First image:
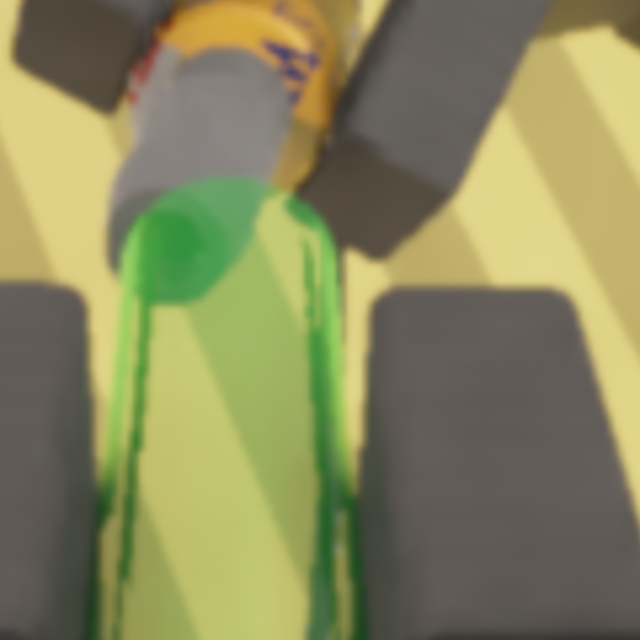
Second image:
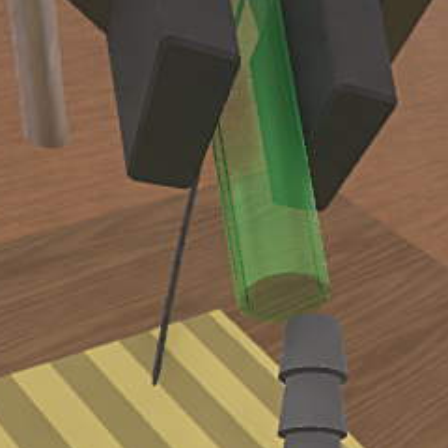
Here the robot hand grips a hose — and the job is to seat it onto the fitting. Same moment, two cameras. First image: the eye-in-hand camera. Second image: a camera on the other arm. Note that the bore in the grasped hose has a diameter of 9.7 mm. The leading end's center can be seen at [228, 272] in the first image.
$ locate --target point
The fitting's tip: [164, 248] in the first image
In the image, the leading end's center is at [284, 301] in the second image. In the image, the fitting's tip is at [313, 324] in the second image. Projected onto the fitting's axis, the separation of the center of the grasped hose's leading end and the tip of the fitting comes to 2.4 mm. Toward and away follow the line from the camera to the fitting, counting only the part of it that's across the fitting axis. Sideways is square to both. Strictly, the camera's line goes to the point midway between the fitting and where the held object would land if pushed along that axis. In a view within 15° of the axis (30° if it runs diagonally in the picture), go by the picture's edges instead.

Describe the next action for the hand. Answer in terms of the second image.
Tilt the hose's rear end 10° to the right and 5° nearer to the camera, pivoting on its leading end. Move the hose 3.8 mm to the right and 1.4 mm further from the camera. Then guide it straight on.
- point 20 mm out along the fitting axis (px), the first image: [100, 387]
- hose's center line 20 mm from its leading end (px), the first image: [227, 476]
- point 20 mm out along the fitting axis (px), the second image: [315, 172]
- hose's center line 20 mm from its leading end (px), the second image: [260, 156]
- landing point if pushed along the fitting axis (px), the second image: [284, 319]
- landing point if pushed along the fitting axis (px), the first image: [234, 258]
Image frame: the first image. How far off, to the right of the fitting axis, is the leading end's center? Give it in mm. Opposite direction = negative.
3.9
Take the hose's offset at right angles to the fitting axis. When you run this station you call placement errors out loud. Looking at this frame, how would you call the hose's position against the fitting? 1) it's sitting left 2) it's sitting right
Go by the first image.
2
